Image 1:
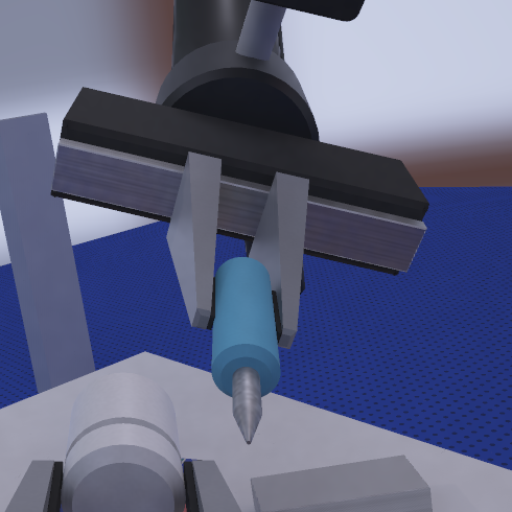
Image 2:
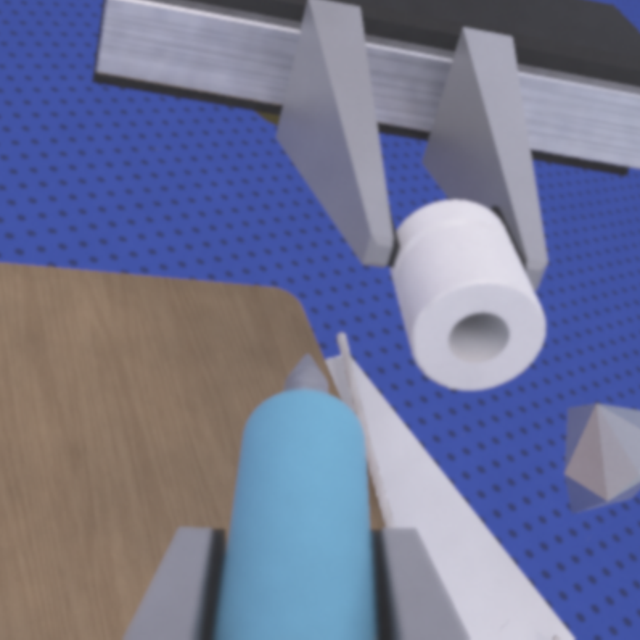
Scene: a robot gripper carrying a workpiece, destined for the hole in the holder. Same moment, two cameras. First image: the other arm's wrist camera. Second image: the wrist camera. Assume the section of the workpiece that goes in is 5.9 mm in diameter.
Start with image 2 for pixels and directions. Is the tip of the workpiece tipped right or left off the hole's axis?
right
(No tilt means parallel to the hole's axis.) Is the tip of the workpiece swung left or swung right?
It's swung right.
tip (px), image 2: [307, 356]
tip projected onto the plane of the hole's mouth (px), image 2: [306, 350]
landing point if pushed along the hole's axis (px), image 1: [250, 447]
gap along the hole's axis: 1.5 mm
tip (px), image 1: [248, 442]
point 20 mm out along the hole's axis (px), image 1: [123, 367]
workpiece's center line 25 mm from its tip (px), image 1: [245, 365]
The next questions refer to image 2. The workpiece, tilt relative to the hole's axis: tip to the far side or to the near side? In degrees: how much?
10° to the far side
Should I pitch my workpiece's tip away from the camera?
No.
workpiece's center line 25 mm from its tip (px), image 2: [303, 454]
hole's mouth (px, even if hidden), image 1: [123, 418]
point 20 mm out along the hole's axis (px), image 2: [512, 431]
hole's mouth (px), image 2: [478, 338]
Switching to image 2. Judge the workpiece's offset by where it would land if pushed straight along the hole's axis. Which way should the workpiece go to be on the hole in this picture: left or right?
right
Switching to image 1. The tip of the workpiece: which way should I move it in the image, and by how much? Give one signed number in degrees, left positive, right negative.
-9°
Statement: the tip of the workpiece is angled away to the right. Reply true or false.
false
